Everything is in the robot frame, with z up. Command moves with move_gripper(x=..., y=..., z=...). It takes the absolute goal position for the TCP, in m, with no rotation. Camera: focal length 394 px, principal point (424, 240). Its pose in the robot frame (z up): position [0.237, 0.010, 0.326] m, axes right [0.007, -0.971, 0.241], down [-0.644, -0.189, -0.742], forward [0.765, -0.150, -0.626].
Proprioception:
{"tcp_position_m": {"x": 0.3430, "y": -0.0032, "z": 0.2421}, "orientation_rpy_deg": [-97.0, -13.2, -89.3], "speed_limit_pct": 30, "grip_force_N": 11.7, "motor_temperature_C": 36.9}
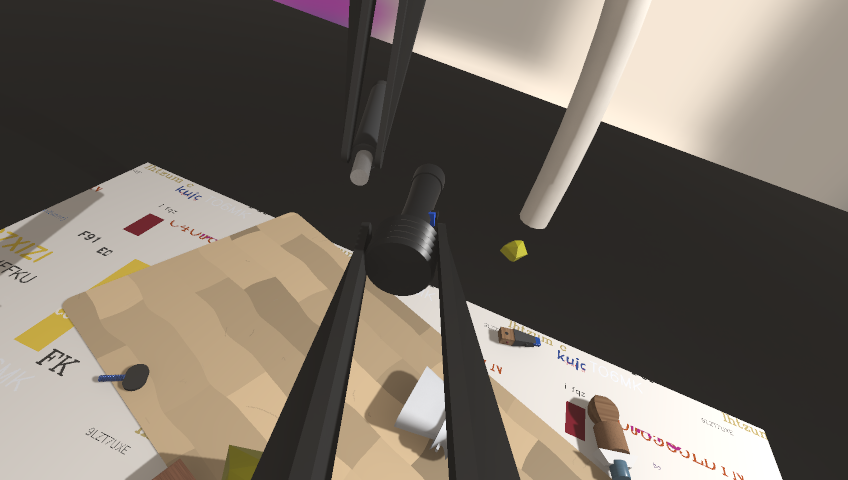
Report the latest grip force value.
11.7 N
